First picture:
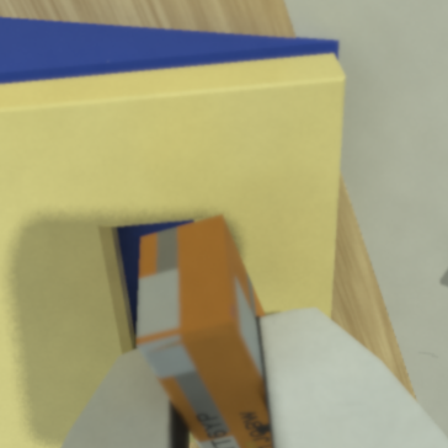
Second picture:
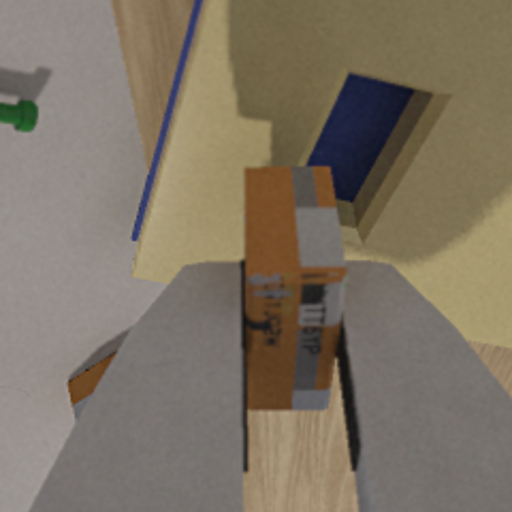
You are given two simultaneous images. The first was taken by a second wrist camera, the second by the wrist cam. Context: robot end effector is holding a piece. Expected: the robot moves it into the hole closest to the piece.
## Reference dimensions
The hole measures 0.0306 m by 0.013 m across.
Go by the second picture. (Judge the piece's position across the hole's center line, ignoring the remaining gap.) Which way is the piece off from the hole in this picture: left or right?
left

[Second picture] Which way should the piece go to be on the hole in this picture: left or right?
right

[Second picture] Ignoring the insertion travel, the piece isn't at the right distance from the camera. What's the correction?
Bring it closer to the camera.

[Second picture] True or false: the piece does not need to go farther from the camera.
True

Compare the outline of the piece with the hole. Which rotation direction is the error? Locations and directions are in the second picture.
Counterclockwise

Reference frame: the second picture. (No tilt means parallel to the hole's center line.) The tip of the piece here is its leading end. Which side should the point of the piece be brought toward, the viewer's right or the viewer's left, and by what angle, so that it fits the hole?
The viewer's right, 2.4°

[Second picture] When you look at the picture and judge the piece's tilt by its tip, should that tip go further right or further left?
The tip should go further right.

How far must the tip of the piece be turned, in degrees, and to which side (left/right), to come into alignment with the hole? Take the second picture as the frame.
2.4 degrees, right

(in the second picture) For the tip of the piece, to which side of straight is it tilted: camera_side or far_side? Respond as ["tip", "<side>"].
["tip", "far_side"]
